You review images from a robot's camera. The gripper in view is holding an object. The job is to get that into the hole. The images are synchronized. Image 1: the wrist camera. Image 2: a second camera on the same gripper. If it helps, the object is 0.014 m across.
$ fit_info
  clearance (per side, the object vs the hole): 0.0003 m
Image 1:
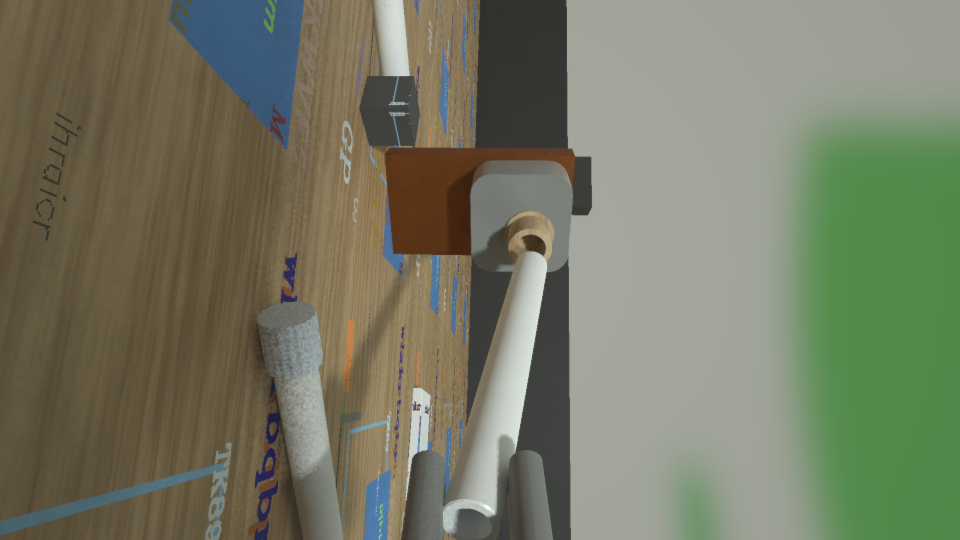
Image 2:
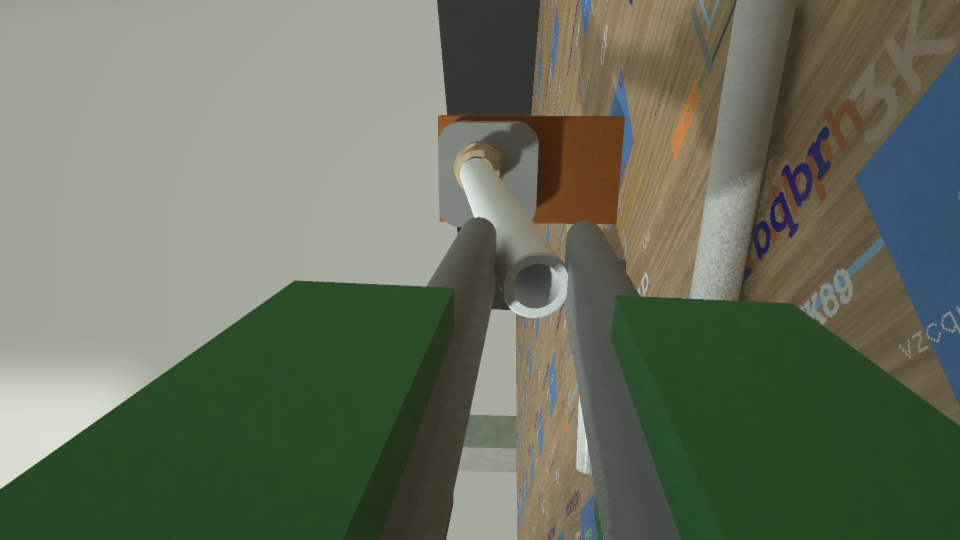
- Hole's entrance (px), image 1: [530, 248]
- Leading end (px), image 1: [531, 265]
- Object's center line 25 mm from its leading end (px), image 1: [525, 291]
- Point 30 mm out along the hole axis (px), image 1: [532, 279]
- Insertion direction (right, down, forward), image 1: [0.06, -0.46, 0.89]
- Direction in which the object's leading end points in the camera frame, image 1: [0.19, -0.42, 0.89]
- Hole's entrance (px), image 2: [477, 172]
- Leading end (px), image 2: [476, 174]
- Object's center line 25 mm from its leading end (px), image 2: [481, 184]
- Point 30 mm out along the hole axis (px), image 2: [474, 181]
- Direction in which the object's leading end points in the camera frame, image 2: [-0.09, -0.33, 0.94]
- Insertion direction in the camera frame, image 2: [0.04, -0.29, 0.96]
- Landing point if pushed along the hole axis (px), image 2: [477, 170]
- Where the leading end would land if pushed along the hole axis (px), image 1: [530, 250]
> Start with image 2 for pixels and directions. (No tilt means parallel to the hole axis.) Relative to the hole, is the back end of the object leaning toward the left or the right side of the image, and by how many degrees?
Toward the right side, 8 degrees
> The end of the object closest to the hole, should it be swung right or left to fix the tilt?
It should be swung right.
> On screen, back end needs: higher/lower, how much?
Higher, 2°
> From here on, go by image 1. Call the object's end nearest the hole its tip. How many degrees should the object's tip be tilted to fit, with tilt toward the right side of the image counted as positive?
-7°
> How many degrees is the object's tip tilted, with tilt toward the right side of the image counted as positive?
7°
